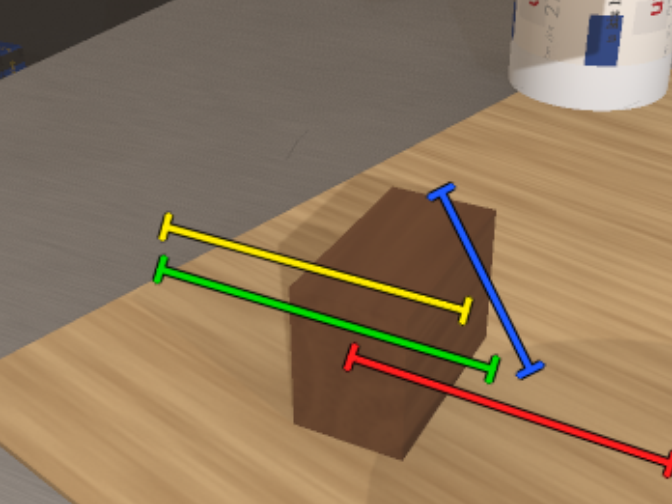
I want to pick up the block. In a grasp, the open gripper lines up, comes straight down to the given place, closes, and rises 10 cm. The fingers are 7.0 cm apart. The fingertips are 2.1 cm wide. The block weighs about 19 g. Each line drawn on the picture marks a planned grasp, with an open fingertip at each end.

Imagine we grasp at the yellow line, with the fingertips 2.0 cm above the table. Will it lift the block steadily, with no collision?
Yes.
